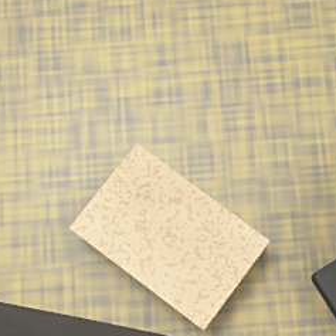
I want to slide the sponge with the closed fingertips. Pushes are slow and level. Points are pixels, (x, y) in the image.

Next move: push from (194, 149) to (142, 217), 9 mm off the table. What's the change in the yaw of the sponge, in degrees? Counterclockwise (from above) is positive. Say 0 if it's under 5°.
33
